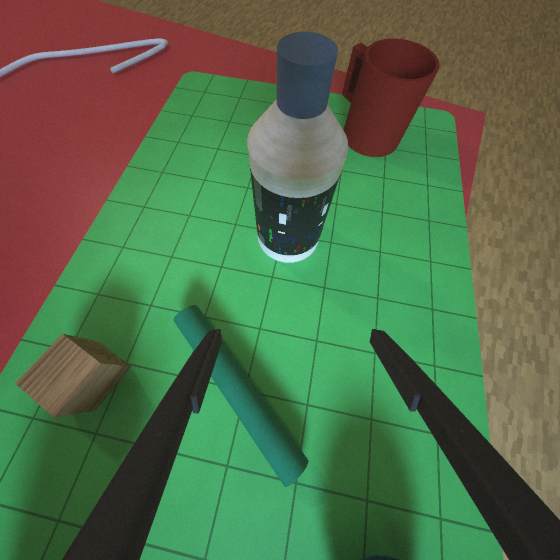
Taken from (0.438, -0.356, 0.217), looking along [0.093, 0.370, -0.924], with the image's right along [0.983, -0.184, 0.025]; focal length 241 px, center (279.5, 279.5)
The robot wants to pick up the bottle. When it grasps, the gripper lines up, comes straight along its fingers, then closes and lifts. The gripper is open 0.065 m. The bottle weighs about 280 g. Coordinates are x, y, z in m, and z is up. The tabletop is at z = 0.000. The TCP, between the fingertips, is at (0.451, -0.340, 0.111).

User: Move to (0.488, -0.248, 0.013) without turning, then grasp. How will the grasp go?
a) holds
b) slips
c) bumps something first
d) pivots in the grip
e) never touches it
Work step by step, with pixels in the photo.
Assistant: Open fingertips: (271, 250) and (338, 250)
Their height above the table: 0.013 m
Way in: a finger hits the bottle at (271, 248).
Answer: c

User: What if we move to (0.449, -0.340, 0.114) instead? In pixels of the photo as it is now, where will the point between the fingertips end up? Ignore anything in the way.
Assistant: (292, 334)

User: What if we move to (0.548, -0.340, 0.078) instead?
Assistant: (451, 314)

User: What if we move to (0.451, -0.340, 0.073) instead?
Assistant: (290, 346)

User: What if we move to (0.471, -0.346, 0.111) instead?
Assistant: (343, 340)
